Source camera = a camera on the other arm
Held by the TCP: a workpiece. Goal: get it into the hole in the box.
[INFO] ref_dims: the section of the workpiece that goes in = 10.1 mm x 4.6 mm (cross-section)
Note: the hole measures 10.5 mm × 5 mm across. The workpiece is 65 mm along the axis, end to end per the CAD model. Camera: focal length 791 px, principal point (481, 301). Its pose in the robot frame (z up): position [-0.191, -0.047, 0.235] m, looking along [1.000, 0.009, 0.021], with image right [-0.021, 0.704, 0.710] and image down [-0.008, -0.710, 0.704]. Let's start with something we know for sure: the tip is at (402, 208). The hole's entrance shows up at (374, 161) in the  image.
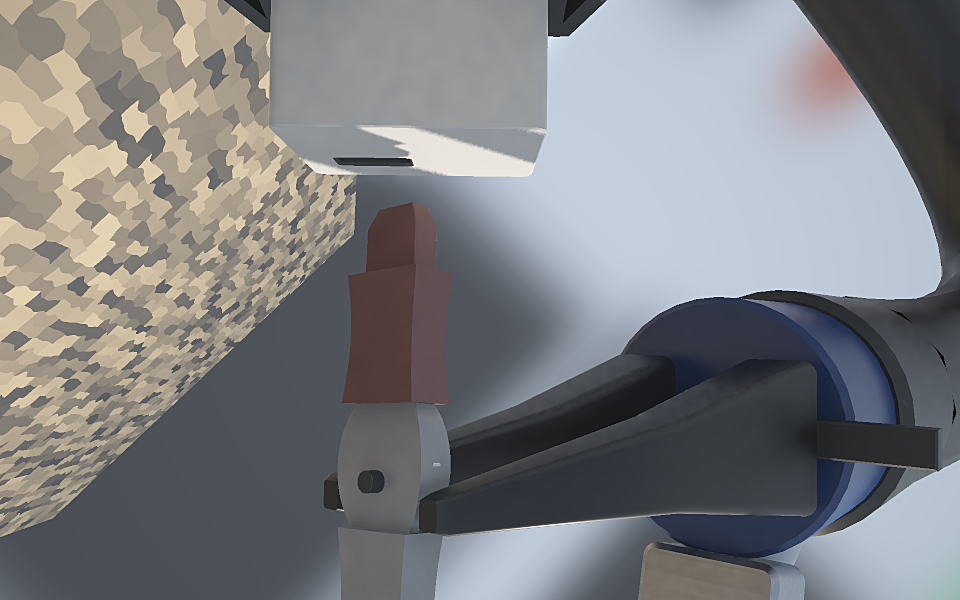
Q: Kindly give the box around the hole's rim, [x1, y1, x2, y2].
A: [335, 157, 411, 165]
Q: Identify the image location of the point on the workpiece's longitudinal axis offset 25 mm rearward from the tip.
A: (396, 378)
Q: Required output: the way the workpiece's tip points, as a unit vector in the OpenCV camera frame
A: [0.02, -0.98, 0.18]
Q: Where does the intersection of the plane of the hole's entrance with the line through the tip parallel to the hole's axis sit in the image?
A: (403, 163)
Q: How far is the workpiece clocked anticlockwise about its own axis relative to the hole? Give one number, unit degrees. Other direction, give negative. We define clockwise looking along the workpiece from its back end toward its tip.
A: 39
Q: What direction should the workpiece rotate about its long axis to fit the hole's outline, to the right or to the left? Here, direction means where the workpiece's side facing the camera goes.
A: Right
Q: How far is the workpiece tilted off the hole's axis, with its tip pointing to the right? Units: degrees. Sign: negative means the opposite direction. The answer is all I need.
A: 1
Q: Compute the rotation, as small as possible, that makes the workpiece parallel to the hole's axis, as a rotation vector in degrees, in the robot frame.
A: [-1, 6, 6]
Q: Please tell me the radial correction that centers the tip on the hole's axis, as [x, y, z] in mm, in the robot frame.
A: [-0.4, -3.0, -3.1]
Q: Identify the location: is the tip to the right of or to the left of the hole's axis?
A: Right
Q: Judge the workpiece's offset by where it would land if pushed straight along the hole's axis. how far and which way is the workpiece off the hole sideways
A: 4.3 mm right
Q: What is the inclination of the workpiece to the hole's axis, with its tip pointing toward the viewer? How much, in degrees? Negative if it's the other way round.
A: -8
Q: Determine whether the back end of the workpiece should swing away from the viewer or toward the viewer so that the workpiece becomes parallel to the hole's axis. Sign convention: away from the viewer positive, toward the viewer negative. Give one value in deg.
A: 8
